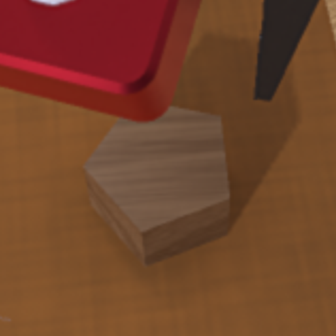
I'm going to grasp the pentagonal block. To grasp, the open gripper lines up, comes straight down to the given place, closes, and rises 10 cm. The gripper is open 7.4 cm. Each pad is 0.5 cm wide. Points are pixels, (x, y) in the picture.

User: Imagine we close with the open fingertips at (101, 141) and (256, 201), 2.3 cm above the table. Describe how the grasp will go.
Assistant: It's held firmly, and lifts cleanly.
